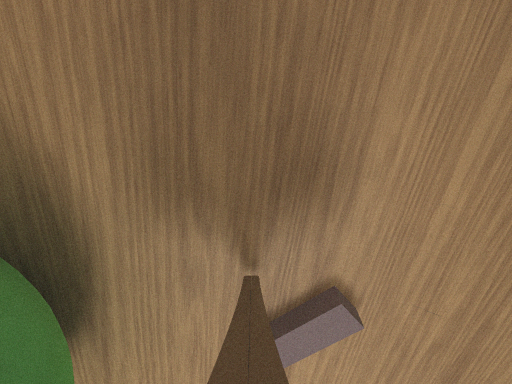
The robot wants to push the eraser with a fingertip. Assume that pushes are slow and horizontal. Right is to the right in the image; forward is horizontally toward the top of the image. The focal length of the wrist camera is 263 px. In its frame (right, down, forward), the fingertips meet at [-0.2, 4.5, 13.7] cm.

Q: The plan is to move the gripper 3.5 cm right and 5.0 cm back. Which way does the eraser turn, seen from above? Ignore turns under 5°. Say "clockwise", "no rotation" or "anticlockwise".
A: anticlockwise

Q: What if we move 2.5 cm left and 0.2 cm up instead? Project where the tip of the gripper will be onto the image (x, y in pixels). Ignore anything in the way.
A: [203, 281]
